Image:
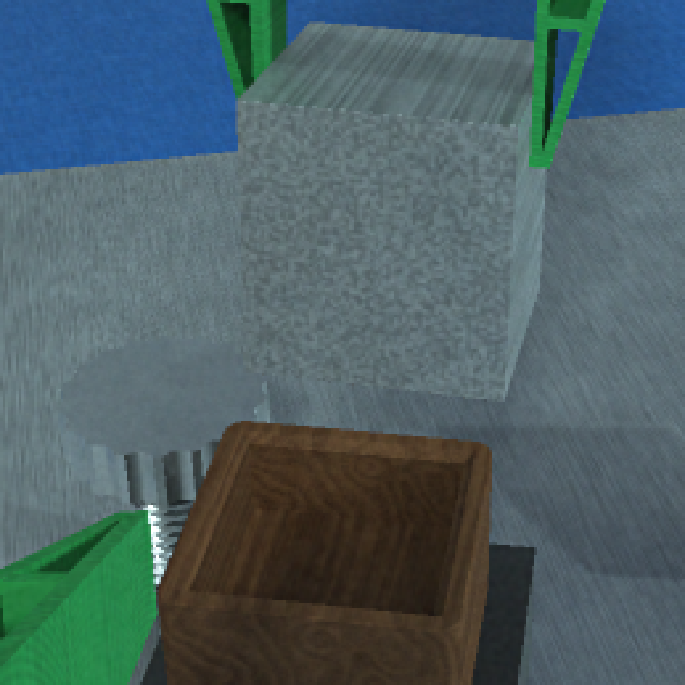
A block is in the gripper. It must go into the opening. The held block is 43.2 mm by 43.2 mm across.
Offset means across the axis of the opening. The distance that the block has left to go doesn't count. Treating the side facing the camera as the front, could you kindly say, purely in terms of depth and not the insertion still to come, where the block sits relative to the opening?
In front of it
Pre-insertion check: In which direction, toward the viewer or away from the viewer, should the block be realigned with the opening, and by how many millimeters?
Away from the viewer, 3.5 mm
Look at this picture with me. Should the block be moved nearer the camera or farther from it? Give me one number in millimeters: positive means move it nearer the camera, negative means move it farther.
-3.5 mm
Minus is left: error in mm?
12.7 mm
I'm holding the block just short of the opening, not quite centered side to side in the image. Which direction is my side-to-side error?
Rightward.
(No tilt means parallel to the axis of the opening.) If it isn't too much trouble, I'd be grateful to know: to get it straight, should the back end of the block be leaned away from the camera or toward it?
Toward
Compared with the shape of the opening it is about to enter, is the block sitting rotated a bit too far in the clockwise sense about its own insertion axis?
Yes
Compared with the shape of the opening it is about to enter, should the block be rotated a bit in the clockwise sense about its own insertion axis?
No
